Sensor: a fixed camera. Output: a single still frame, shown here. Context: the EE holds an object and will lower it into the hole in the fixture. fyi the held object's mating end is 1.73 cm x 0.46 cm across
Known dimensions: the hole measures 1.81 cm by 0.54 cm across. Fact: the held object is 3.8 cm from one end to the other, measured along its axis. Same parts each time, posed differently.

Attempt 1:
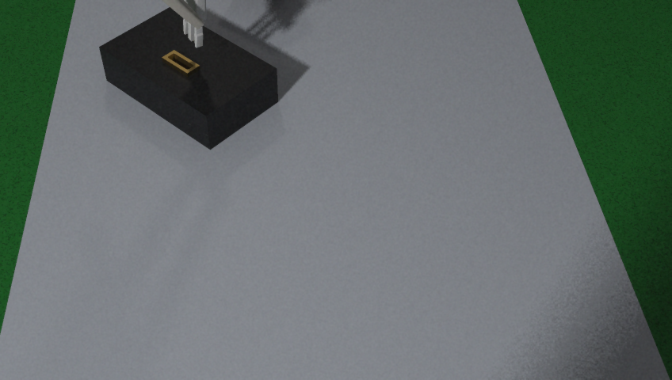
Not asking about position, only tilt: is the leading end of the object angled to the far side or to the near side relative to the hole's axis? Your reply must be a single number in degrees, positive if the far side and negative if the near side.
3
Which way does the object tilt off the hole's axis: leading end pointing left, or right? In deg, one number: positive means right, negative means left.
-5
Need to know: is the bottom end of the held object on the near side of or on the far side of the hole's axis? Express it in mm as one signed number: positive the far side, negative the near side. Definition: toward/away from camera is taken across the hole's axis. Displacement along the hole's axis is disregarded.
4.8
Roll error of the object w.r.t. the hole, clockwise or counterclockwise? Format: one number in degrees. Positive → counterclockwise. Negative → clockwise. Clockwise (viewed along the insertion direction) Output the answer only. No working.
-14
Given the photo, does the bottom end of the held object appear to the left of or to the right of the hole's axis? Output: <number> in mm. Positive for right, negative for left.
9.1
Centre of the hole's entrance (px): (180, 61)
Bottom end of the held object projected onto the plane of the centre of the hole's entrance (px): (195, 54)
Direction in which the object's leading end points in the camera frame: [-0.10, 0.66, 0.74]

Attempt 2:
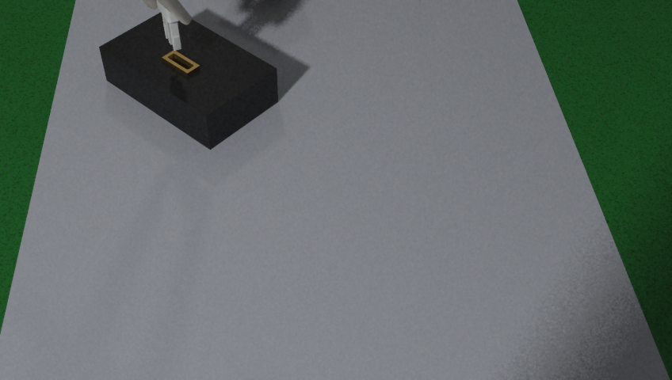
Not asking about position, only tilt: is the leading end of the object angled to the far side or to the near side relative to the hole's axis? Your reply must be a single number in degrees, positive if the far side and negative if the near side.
-3
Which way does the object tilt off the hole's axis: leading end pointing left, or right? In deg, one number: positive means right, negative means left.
1
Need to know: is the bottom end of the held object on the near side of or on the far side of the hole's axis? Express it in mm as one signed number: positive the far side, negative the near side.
1.3
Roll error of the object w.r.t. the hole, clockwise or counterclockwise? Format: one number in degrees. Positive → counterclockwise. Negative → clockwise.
-22
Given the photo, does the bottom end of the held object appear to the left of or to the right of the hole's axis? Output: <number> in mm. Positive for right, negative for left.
-2.5
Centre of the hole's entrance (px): (180, 61)
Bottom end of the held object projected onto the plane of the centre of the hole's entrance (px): (176, 60)
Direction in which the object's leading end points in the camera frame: [0.01, 0.73, 0.69]

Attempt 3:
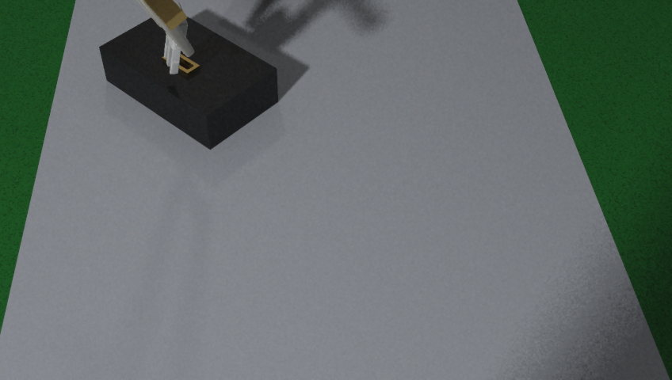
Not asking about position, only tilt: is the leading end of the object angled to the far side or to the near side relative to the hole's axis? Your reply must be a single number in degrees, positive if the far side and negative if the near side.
4
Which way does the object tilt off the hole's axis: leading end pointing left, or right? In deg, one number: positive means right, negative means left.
-12
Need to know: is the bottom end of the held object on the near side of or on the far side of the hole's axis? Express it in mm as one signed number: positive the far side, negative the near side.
-12.3
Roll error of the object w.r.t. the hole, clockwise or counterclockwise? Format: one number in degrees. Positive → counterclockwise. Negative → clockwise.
-28
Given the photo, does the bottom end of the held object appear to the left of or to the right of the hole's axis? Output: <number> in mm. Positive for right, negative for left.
-5.9
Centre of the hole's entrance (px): (180, 61)
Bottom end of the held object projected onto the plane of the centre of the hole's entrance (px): (172, 75)
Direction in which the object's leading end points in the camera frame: [-0.23, 0.65, 0.72]

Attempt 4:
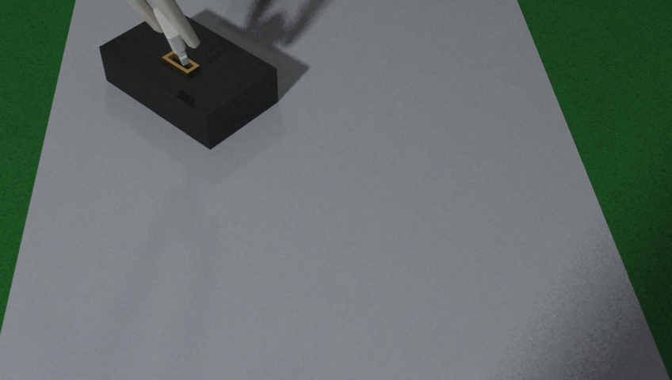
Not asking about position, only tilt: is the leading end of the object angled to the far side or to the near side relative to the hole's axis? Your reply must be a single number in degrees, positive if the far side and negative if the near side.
24
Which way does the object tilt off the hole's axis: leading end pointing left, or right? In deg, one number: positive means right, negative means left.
8
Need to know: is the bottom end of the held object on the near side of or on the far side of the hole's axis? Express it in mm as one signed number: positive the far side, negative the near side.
-9.6
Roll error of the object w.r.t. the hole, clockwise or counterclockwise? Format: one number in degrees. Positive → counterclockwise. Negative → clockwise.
-22
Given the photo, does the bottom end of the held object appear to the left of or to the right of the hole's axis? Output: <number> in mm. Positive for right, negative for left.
0.9
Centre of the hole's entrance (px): (180, 61)
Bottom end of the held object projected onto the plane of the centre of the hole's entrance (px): (183, 71)
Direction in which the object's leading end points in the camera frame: [0.04, 0.32, 0.95]

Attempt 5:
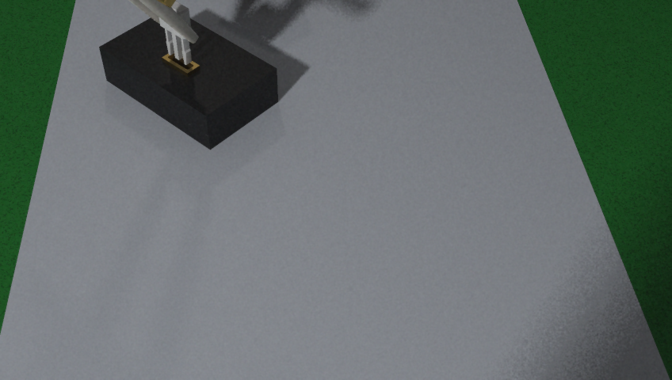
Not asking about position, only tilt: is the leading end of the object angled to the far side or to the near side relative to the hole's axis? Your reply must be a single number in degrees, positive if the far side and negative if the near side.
0
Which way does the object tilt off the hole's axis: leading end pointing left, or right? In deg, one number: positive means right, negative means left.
0
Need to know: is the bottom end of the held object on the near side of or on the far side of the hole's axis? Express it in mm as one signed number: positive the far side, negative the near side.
0.0
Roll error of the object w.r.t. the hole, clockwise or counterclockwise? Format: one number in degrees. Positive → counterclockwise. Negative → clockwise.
0
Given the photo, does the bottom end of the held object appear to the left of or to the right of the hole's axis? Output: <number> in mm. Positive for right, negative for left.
0.0
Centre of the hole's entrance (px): (180, 61)
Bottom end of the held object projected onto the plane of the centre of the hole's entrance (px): (180, 61)
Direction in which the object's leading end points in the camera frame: [-0.01, 0.69, 0.72]

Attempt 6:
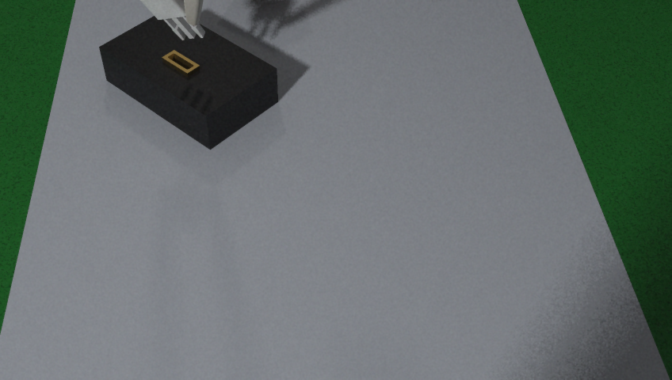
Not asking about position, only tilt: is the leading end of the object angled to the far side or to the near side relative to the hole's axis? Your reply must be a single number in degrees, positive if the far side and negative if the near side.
5
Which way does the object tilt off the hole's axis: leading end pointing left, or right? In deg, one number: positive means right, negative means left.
28
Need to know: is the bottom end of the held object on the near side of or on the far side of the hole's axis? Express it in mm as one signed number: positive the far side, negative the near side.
-1.9
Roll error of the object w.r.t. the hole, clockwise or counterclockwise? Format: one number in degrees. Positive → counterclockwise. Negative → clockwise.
23
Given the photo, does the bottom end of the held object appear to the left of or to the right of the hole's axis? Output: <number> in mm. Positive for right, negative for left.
9.5
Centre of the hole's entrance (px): (180, 61)
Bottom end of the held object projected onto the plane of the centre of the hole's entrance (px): (196, 61)
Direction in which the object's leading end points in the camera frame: [0.43, 0.49, 0.75]

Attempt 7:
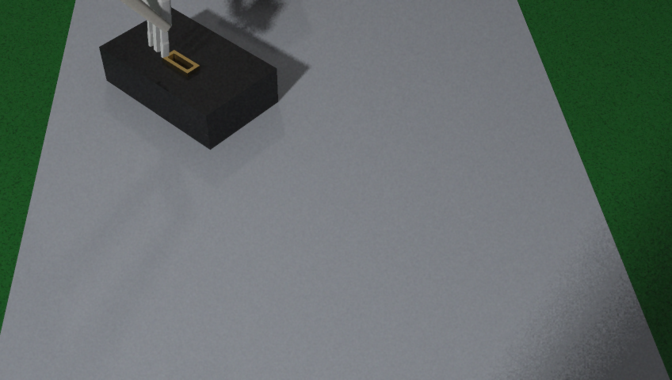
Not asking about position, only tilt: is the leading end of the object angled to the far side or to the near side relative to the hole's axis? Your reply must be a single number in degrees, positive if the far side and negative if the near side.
-4
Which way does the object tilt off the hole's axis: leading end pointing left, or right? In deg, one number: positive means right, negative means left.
-5
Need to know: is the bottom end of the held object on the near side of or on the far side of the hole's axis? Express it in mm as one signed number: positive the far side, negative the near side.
-3.1
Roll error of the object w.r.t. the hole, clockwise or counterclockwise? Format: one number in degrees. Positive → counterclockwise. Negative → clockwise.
-9
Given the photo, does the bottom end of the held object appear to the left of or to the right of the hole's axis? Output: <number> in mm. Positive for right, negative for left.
-11.5
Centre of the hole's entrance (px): (180, 61)
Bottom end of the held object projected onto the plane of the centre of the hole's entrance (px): (161, 67)
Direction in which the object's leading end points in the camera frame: [-0.09, 0.75, 0.66]

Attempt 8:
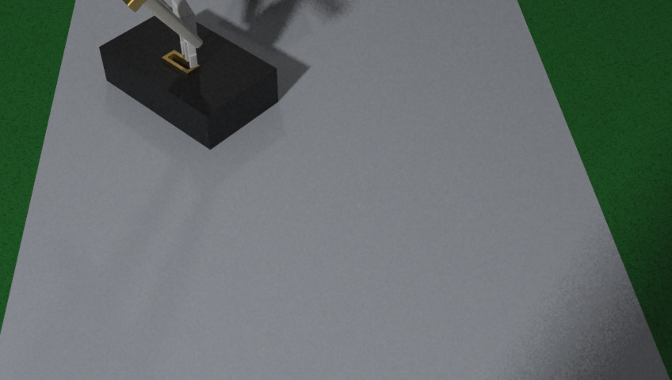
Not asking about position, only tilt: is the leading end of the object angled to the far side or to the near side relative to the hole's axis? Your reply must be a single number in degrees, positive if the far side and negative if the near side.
0
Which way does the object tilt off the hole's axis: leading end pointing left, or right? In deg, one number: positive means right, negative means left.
0
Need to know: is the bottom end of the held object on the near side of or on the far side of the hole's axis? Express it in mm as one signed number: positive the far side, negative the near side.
0.3
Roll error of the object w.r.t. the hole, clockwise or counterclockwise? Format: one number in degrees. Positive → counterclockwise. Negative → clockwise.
-22
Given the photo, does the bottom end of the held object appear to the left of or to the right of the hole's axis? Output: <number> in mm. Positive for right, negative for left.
5.6
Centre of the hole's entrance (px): (180, 61)
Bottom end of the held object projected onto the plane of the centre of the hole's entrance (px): (190, 60)
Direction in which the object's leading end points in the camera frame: [-0.01, 0.69, 0.72]
